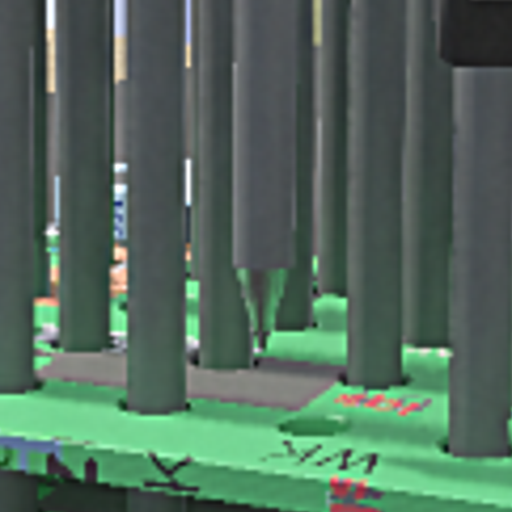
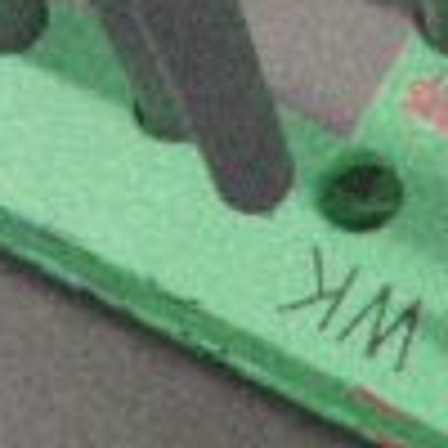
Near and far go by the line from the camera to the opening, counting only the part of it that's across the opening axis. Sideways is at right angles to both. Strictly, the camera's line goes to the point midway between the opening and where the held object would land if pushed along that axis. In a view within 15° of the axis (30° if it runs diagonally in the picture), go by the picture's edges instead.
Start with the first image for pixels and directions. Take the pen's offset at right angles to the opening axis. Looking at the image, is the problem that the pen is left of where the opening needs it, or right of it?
It's left of it.
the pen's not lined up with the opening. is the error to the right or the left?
to the left
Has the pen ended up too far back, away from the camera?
No
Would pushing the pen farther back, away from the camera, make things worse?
No
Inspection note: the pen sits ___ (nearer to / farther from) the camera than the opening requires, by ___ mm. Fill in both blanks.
Nearer to, 7 mm
